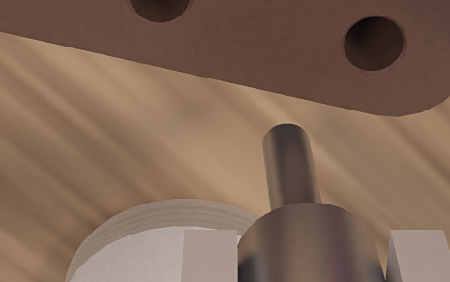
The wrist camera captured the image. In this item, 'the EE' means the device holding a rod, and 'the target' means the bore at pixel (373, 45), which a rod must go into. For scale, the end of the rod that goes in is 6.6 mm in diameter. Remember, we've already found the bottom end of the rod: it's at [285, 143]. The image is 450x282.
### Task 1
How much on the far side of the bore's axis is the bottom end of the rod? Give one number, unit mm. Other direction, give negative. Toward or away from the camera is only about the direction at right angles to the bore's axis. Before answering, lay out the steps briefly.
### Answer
Tip at [285, 143], bore at [373, 45]
Gap along the axis ≈ 0.3 mm
Pushed straight in, it lands at [285, 142]
Its miss has a component of 80.6 px to the far side
Scale that way ≈ 6.44 px/mm
Offset = 80.6 / 6.44 = 12.5 mm
So: 12.5
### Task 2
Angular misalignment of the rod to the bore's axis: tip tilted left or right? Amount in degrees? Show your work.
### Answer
Tip at [285, 143]
20 mm back along its center line: [299, 227]
If it were straight, that would be at [293, 227]
The difference has a component of 6.5 px right
At about 8.09 px/mm, that's 6.5 / 8.09 = 0.8 mm
Its tail end leans asin(0.8 / 20) = 2° that way, so its tip points left
So: 2 degrees left
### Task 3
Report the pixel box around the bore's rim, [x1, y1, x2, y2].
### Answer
[344, 18, 403, 72]
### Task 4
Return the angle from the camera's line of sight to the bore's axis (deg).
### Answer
27
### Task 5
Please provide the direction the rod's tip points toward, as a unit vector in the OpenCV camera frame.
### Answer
[-0.04, -0.54, 0.84]
